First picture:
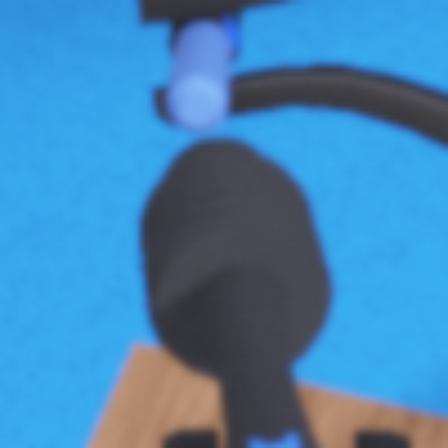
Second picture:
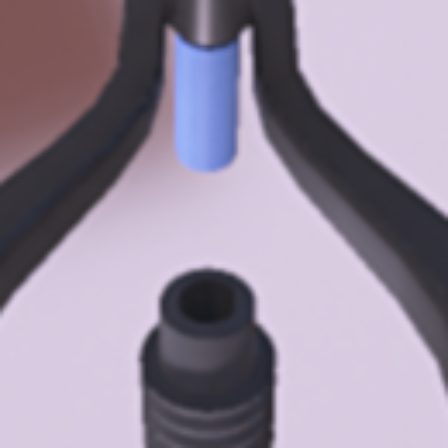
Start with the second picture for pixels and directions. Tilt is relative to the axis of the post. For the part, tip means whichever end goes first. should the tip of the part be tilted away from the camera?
no
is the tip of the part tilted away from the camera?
yes
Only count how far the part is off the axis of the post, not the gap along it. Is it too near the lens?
Yes
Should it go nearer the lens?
No
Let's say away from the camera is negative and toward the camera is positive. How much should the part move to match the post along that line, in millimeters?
-3 mm
